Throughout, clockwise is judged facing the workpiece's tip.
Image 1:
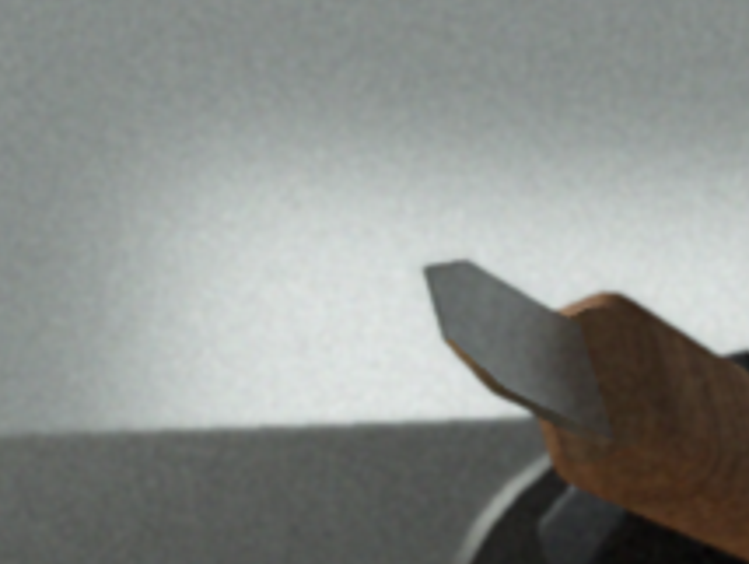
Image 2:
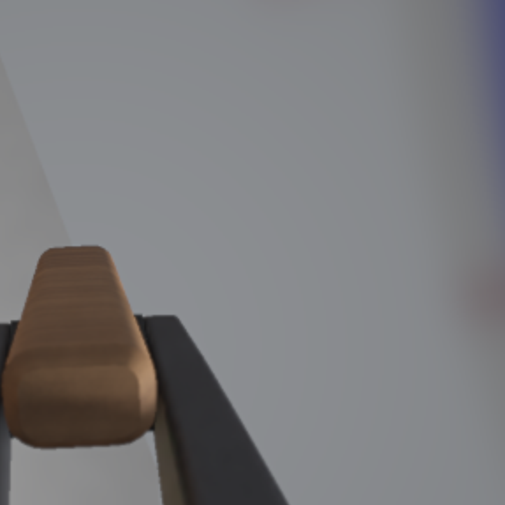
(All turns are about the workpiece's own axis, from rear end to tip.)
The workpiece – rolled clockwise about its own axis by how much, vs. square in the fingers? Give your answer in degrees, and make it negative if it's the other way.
0
